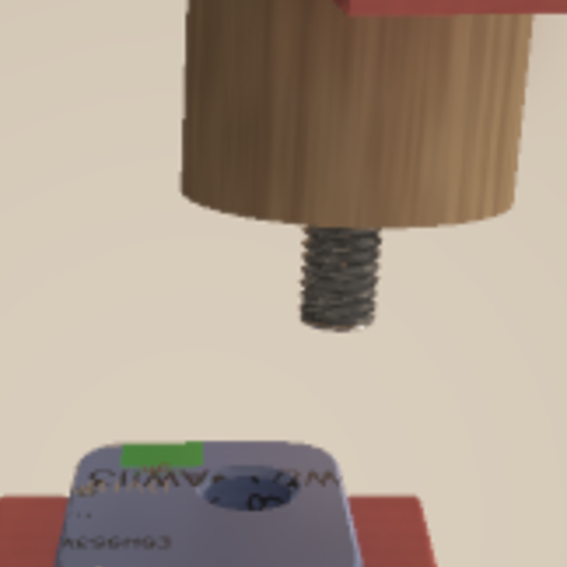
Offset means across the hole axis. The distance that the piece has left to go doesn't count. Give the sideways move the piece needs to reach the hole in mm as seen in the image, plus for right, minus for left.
-8.6 mm

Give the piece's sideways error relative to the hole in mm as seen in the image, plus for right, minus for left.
+8.6 mm

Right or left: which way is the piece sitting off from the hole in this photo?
right
